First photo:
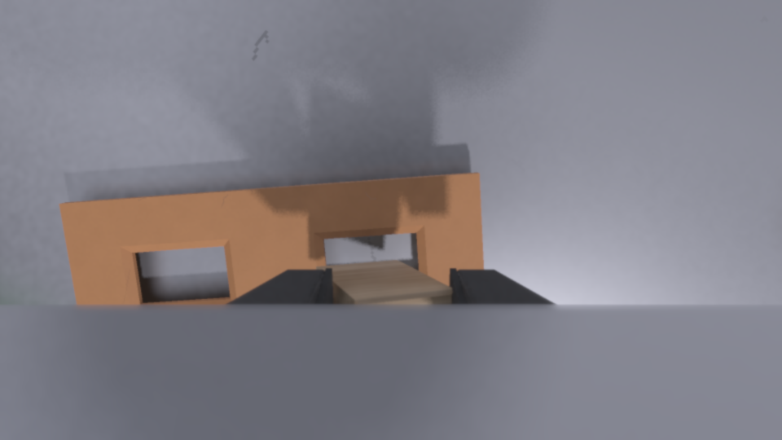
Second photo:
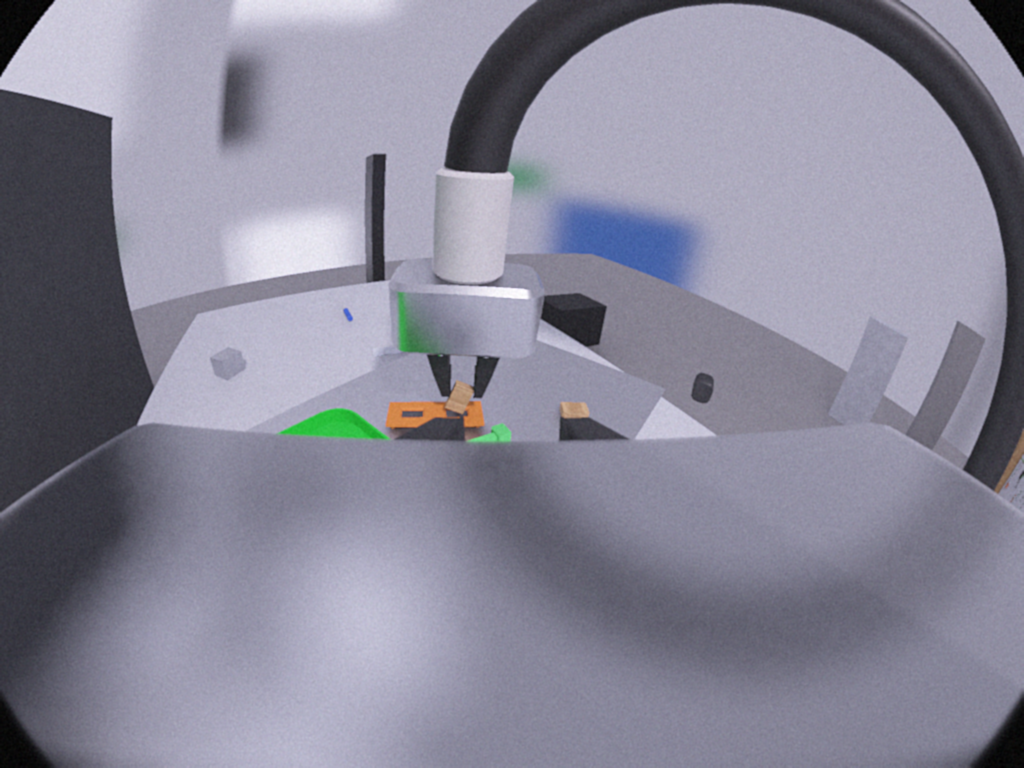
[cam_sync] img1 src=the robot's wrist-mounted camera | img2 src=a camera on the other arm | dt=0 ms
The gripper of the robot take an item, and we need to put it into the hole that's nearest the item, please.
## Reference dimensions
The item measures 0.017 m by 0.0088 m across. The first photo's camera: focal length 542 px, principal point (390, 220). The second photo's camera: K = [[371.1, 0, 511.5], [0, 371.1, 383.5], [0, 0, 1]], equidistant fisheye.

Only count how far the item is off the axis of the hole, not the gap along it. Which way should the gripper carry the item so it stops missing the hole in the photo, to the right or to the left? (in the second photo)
It should carry it to the right.
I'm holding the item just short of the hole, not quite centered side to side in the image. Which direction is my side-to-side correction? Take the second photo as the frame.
Rightward.
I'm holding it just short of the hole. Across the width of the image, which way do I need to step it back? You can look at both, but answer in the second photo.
To the right.
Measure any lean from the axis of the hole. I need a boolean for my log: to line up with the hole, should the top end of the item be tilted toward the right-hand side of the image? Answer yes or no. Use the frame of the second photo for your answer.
no
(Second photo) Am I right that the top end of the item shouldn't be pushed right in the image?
Yes
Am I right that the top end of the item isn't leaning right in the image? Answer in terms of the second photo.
No
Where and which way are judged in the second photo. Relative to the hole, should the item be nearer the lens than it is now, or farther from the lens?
Farther
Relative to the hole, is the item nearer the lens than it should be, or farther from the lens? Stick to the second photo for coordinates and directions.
Nearer
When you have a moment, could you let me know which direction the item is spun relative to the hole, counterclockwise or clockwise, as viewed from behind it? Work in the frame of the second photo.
Clockwise
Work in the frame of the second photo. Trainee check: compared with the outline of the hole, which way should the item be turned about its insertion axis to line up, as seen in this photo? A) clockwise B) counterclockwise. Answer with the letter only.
B
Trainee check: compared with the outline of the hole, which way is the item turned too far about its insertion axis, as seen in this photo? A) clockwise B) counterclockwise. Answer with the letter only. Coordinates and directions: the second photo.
A
